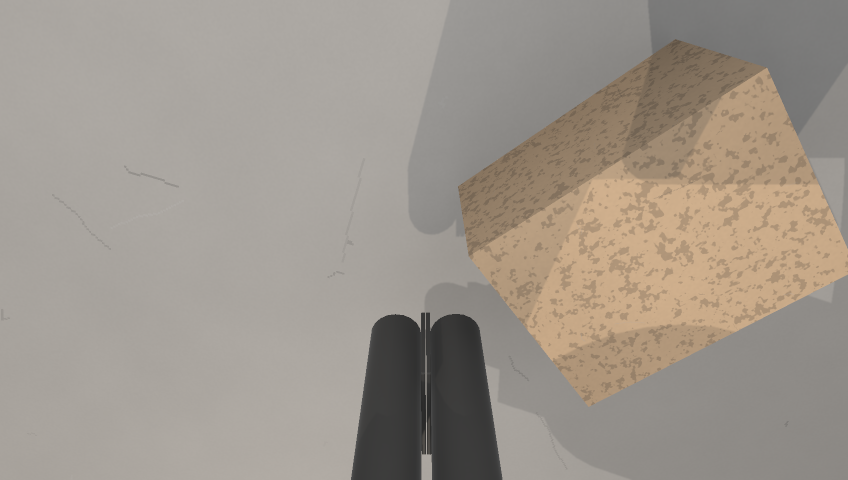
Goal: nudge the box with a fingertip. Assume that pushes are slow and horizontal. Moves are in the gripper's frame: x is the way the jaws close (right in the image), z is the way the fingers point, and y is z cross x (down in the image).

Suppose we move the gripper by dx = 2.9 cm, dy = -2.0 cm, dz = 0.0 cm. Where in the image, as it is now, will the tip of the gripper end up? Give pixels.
[548, 280]

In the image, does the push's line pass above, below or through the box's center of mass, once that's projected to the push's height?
Through it

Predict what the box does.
It slides along with almost no turn.

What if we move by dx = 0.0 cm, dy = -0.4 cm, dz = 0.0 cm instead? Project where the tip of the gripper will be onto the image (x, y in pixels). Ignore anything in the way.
[425, 338]
